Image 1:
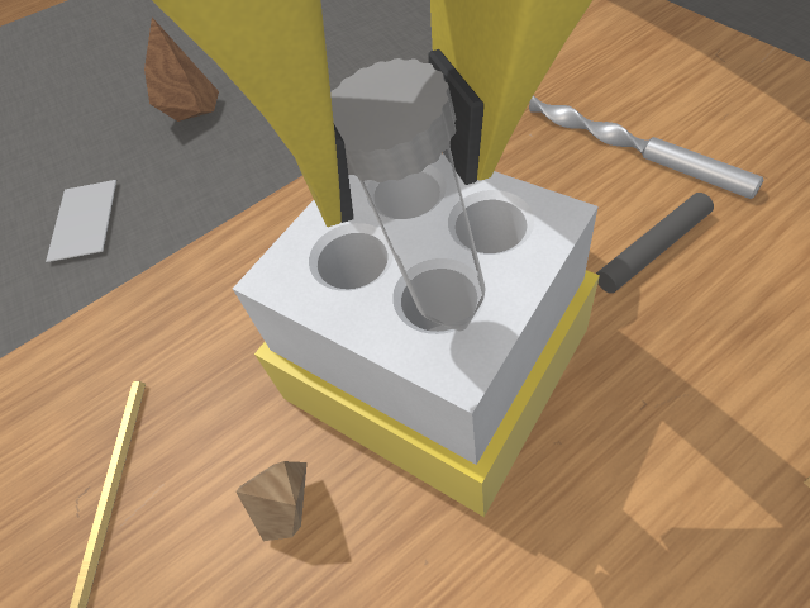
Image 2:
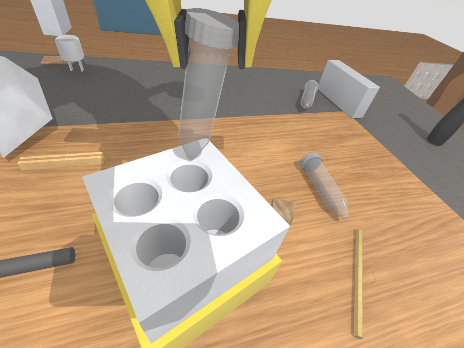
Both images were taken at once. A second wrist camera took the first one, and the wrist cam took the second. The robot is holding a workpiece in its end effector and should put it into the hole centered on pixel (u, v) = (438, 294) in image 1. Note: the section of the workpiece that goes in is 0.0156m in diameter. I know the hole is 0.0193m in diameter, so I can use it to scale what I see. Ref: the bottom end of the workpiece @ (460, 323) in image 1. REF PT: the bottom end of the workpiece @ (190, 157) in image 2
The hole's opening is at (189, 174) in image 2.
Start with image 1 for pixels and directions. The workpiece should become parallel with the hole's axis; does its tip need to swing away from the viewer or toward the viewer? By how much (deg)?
Toward, 2.1 deg
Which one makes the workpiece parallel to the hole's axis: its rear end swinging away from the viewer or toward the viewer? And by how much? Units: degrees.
Away, 2.1 deg
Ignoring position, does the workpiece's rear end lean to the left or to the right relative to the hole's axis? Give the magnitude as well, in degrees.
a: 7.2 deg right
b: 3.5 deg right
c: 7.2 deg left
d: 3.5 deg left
c
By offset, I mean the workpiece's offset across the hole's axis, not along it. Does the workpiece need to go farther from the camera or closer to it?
Farther from the camera, by 10 mm.
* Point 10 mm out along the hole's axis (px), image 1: (435, 270)
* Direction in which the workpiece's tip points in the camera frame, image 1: [0.24, 0.51, 0.83]
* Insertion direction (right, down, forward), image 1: [0.12, 0.56, 0.82]
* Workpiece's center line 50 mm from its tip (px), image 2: (206, 64)
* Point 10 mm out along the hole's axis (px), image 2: (189, 160)
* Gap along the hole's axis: 0.002 m
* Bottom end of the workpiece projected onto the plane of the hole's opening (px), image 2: (190, 159)
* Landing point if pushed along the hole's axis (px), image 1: (460, 327)
